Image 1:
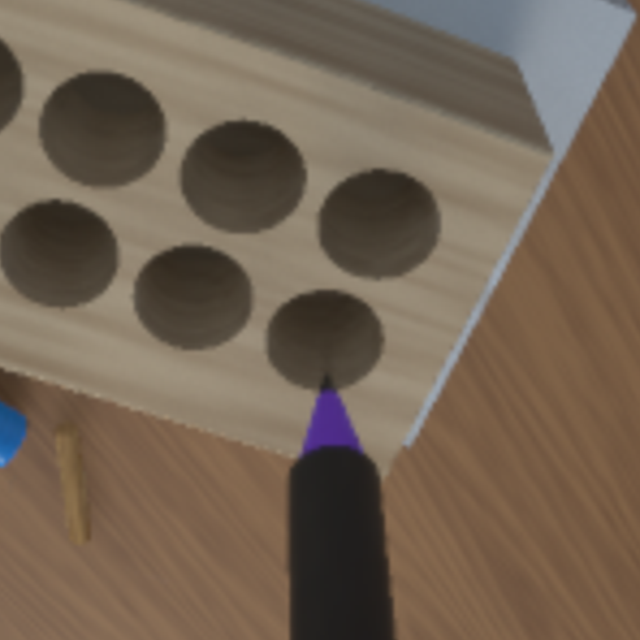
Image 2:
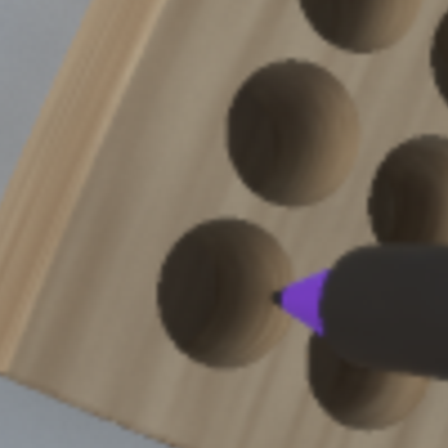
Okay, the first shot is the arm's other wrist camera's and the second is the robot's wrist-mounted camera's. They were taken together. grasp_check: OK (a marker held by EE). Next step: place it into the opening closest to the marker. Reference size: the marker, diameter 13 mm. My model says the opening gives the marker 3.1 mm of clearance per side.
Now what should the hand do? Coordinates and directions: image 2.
It's lined up and straight, so slide it straight in.
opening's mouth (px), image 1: (324,341)
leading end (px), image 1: (327,377)
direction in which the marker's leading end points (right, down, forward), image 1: [-0.04, -0.59, 0.81]
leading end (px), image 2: (275,297)
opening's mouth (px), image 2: (227,293)
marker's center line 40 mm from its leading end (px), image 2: (433,311)
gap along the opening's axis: 13 mm
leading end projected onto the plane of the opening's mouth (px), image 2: (236,294)
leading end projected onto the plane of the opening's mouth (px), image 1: (324,334)
